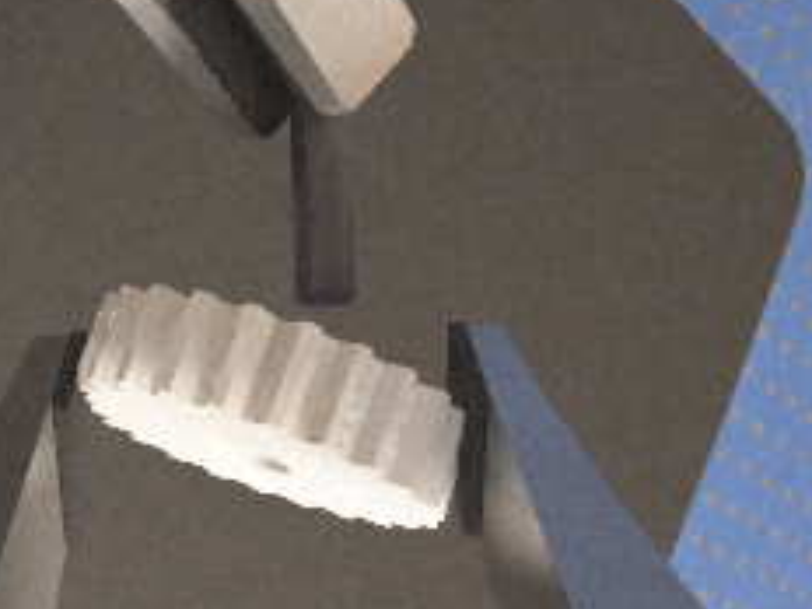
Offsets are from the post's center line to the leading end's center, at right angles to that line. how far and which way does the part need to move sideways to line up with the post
4 mm right
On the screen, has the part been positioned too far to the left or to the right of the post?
It has been positioned too far to the left.
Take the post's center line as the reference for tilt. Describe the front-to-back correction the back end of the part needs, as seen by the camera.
Leaning away from the camera
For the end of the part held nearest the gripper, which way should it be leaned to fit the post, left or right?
right
